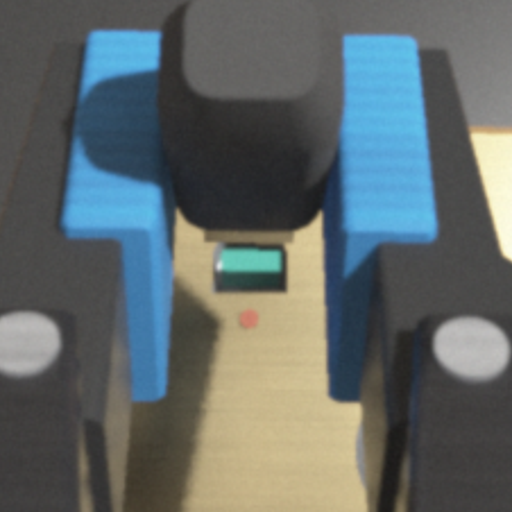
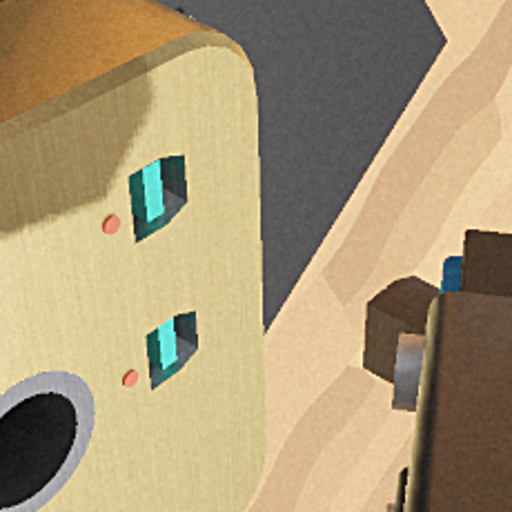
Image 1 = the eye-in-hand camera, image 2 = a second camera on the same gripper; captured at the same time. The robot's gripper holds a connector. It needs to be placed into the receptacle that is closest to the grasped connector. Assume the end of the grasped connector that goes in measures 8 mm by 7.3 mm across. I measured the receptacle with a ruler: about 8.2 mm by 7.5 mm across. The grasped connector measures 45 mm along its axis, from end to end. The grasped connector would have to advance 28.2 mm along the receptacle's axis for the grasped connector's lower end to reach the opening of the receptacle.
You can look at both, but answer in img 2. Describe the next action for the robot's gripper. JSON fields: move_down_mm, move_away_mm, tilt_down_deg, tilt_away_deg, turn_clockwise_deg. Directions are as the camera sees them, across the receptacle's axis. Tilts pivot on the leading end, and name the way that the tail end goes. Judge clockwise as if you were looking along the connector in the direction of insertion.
{"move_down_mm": 0.0, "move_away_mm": 0.0, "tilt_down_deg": 0, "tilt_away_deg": -1, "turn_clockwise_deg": 0}
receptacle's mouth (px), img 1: [250, 259]
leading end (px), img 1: [249, 203]
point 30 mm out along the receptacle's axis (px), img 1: [249, 200]
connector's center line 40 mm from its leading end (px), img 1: [251, 68]
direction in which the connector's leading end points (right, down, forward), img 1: [-0.03, 0.25, 0.97]
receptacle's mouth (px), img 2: [159, 194]
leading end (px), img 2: [386, 315]
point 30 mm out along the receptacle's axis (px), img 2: [401, 324]
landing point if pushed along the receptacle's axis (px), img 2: [159, 194]
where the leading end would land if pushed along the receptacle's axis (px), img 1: [250, 258]
